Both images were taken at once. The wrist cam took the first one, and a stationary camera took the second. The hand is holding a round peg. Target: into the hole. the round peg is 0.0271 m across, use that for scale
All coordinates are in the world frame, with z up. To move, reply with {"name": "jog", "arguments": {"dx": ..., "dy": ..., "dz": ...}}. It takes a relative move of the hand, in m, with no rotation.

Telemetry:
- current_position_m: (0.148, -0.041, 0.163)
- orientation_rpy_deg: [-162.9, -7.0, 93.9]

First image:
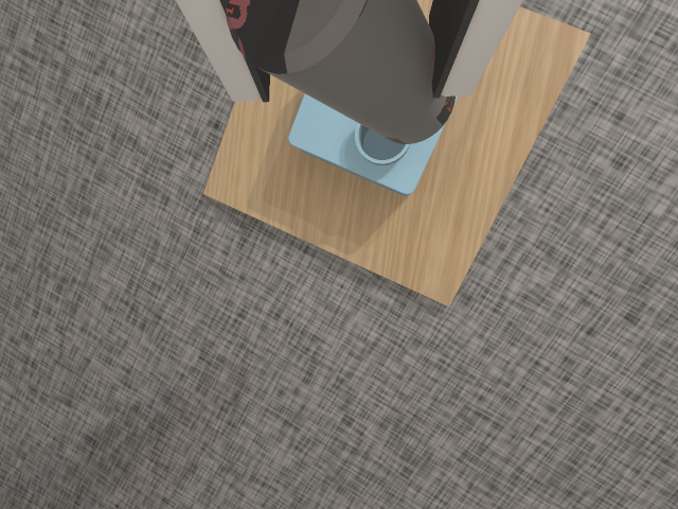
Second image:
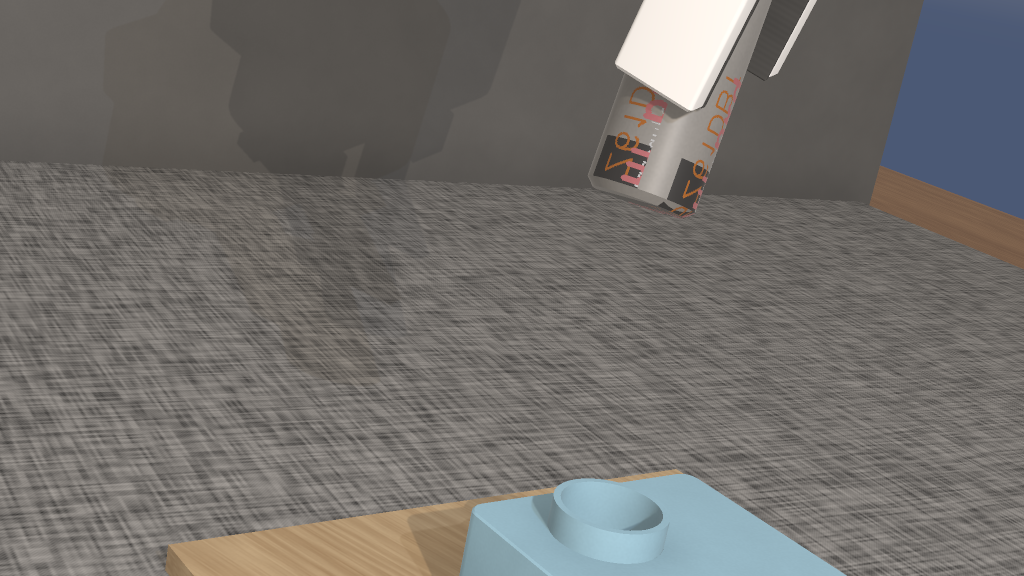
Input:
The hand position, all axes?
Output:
(0.148, -0.041, 0.163)

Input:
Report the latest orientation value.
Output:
[-162.9, -7.0, 93.9]
